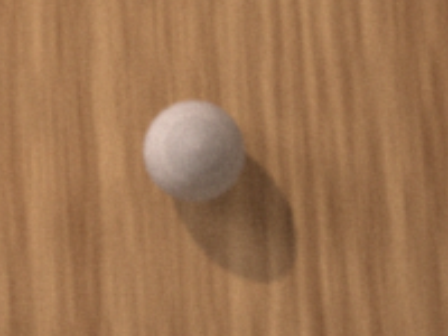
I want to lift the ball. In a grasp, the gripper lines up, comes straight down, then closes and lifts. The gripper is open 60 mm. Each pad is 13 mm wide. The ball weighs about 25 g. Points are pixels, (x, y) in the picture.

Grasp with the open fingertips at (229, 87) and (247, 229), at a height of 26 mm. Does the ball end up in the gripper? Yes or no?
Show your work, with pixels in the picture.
Way in: clear.
The fingers overlap it by 13 mm from their tips.
They meet a corner or a slope.
That's too steep for friction to hold.
Answer: No
